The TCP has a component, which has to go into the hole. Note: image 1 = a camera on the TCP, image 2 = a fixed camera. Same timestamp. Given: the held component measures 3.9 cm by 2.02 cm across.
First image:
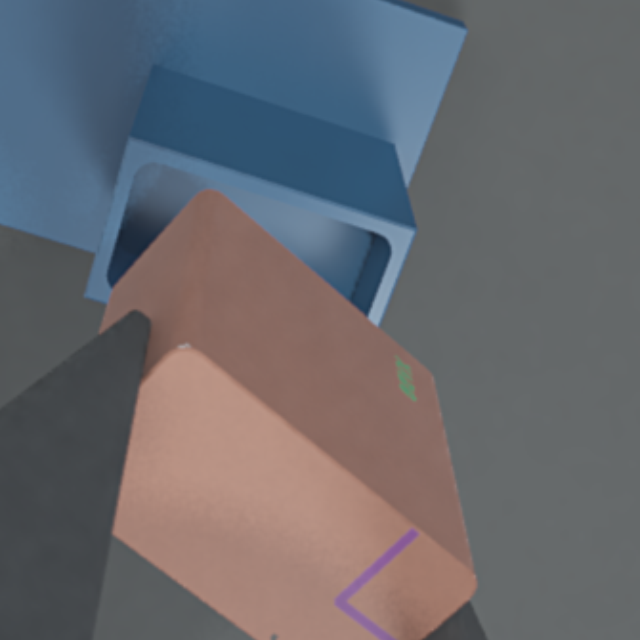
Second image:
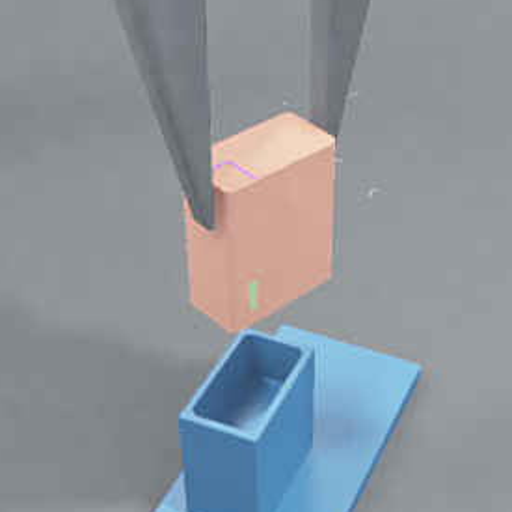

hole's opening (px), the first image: (248, 264)
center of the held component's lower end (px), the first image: (274, 340)
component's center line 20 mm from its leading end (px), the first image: (272, 409)
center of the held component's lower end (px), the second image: (262, 288)
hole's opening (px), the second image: (249, 380)
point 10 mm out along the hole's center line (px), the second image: (248, 357)
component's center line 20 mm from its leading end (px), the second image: (261, 234)
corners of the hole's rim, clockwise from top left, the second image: (246, 332), (305, 349), (252, 433), (188, 413)
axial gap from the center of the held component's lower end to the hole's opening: 4.21 cm
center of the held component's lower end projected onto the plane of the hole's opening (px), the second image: (264, 390)
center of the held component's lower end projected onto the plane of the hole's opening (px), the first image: (274, 231)

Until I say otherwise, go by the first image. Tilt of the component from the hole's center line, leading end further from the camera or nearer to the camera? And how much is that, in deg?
0°

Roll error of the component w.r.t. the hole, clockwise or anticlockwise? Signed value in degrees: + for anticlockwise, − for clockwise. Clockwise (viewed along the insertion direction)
-24

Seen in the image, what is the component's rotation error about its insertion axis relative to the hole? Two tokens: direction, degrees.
clockwise 24

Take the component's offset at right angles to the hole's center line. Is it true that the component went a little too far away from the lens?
No

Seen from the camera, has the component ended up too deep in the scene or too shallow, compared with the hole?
Too shallow

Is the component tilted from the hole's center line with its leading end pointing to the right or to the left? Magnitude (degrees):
1° right

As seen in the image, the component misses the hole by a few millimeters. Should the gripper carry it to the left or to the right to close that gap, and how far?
To the left, 3.8 mm

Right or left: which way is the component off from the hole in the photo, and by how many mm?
Right, 3.8 mm

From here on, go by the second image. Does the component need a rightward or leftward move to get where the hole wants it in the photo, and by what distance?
Leftward, 4.6 mm

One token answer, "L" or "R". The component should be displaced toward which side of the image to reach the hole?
L
